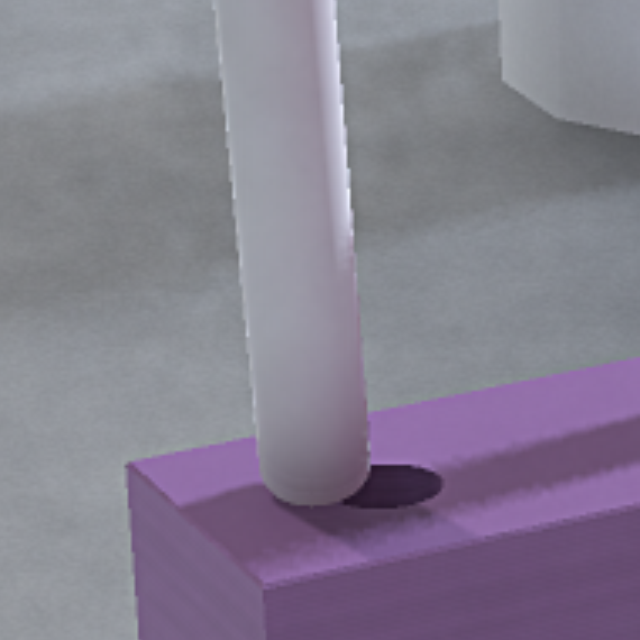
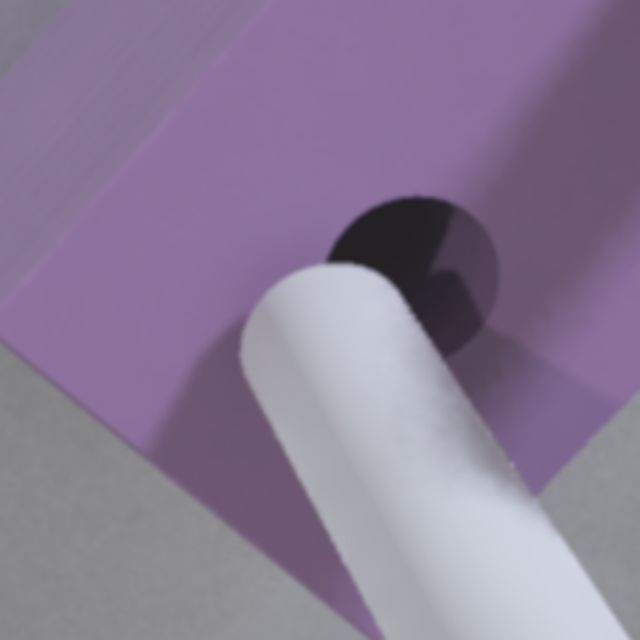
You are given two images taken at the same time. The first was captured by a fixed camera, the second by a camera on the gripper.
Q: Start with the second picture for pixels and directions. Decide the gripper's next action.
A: Swing the grasped vial's back end 6° left and 13° up in the image, pivoting on its tip. Shift the grasped vial 6 mm right and 3 mm up in the image. Then push it straight in.
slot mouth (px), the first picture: (384, 486)
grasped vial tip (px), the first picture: (316, 476)
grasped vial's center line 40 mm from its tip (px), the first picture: (283, 108)
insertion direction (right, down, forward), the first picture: [0.06, 0.89, 0.45]
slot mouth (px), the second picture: (410, 282)
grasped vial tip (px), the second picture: (319, 332)
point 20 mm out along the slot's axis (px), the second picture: (502, 379)
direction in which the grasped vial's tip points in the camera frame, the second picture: [-0.10, -0.52, 0.85]
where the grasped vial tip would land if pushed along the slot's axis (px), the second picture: (314, 326)
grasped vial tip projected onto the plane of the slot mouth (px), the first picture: (317, 489)

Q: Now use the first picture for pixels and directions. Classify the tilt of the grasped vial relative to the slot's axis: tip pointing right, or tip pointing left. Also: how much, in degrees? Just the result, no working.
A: right, 1°
